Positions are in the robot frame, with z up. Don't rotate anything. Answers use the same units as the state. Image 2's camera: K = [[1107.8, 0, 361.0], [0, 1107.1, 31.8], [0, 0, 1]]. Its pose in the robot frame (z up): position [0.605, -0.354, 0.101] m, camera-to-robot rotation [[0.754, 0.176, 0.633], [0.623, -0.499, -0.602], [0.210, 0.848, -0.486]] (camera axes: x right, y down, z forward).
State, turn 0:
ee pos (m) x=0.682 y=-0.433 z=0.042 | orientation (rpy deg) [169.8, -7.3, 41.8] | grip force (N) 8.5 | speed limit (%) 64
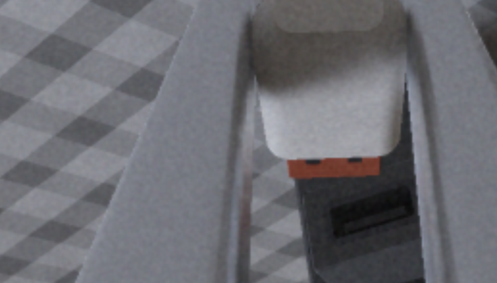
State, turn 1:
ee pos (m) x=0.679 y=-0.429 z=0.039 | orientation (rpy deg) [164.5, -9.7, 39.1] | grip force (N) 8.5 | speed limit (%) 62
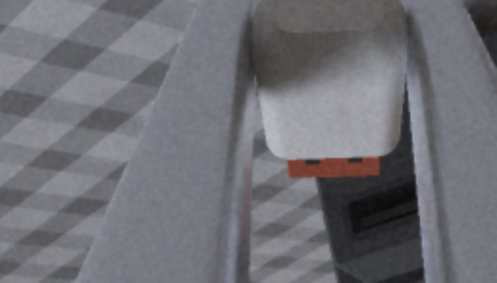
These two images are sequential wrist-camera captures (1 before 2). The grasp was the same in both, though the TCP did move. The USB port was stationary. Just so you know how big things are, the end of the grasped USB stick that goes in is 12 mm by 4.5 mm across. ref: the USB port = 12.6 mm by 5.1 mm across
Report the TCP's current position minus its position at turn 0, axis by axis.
x=-0.003 y=0.004 z=-0.003

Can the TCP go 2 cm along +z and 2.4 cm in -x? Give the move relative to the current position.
x=-0.024 y=0.000 z=0.020

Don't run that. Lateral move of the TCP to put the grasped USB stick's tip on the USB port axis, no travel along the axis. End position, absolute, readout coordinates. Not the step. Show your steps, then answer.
Now at x=0.679 y=-0.429 z=0.039
Move by x=0.000 y=-0.001 z=-0.001
x: 0.679 + 0.000 = 0.679
y: -0.429 - 0.001 = -0.430
z: 0.039 - 0.001 = 0.038
=> x=0.679 y=-0.430 z=0.038
